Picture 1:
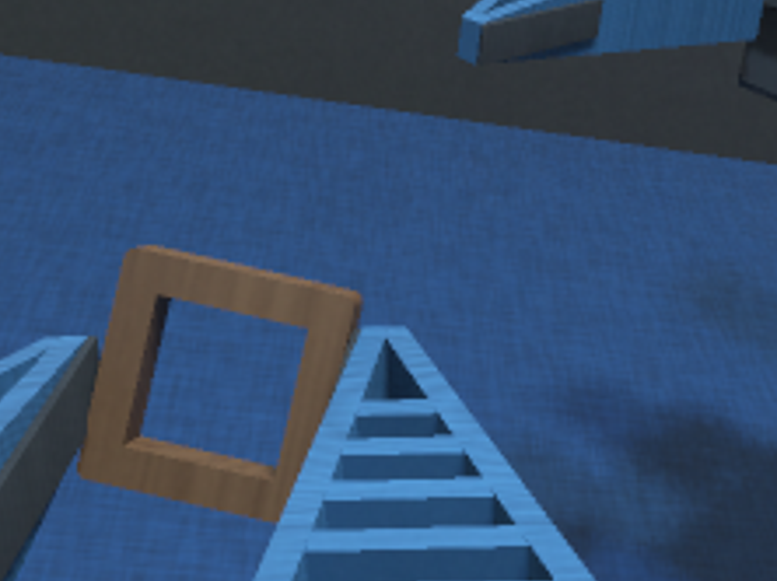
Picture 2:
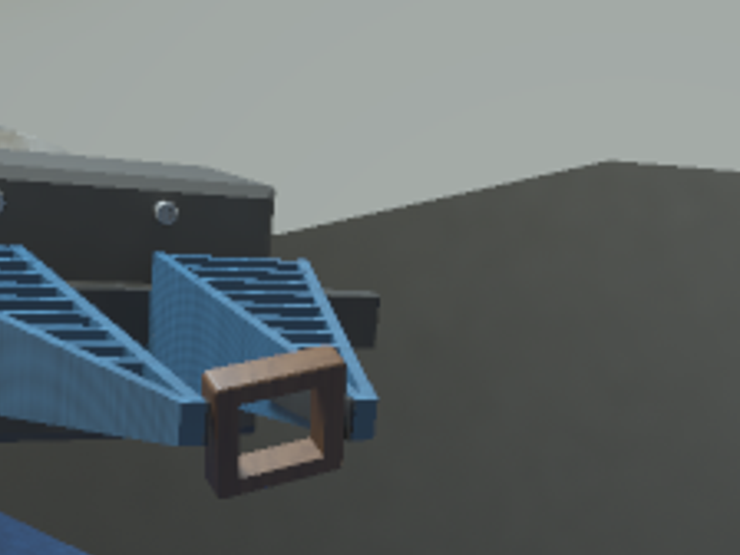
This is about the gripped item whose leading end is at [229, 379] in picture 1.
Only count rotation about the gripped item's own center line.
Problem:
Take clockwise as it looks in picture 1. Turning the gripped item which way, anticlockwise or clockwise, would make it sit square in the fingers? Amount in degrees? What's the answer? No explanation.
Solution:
anticlockwise, 14 degrees

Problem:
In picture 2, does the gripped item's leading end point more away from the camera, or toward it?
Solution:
toward

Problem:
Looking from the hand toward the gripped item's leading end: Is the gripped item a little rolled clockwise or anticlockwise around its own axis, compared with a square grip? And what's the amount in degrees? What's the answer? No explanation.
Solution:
clockwise, 14 degrees

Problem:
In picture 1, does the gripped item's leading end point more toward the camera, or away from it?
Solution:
away

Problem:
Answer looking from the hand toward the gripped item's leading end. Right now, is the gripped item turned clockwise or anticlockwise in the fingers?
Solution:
clockwise

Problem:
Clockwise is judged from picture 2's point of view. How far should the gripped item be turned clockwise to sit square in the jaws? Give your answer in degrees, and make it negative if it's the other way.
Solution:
+14
